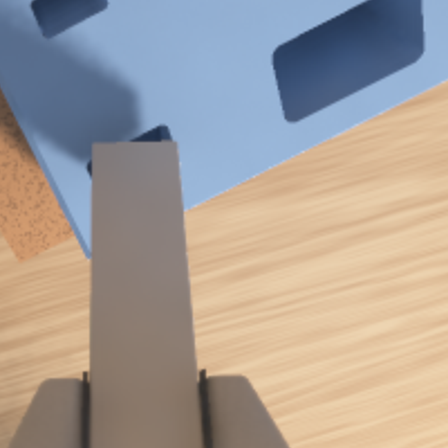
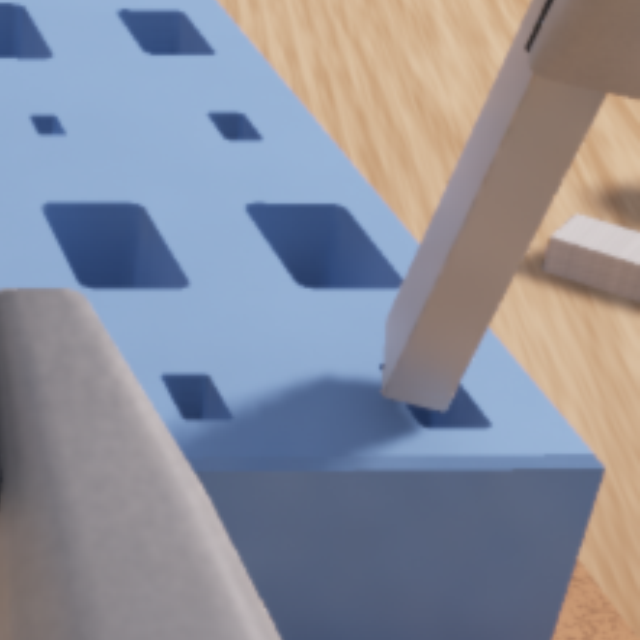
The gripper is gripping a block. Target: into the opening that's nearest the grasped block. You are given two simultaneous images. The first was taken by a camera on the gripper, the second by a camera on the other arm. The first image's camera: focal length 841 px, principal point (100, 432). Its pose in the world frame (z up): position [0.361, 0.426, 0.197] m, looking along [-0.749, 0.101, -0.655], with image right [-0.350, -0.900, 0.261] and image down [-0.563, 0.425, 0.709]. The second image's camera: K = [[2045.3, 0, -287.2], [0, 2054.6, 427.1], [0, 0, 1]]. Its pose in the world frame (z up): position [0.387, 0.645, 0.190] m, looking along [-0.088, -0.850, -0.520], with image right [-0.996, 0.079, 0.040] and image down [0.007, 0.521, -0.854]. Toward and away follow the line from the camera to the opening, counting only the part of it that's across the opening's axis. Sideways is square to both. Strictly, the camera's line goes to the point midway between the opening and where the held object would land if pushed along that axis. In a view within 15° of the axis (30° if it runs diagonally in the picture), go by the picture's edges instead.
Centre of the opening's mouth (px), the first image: (133, 164)
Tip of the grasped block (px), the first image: (134, 160)
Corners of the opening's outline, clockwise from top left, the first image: (84, 163), (166, 121), (180, 164), (102, 203)
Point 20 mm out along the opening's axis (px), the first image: (165, 219)
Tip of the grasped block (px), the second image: (415, 364)
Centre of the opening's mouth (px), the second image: (434, 395)
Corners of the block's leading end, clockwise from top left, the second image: (385, 316), (448, 331), (446, 414), (380, 397)
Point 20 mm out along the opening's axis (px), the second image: (468, 262)
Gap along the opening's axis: 5 mm
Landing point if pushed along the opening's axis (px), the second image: (407, 394)
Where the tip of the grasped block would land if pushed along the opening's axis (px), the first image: (127, 148)

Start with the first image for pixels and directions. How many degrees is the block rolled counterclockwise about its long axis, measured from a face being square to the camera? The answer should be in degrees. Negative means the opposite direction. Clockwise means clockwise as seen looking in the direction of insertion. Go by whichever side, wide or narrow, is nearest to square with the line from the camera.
-2

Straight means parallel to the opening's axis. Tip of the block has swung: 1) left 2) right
2

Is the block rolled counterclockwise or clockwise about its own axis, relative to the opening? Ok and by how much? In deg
Clockwise, 19°

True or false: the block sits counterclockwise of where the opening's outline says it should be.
False.

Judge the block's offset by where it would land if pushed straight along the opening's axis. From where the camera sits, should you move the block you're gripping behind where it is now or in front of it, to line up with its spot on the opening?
Behind

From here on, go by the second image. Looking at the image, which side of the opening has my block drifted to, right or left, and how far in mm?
Left, 3 mm

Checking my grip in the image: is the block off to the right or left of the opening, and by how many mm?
Left, 3 mm

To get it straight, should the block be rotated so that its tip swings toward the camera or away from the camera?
Toward the camera
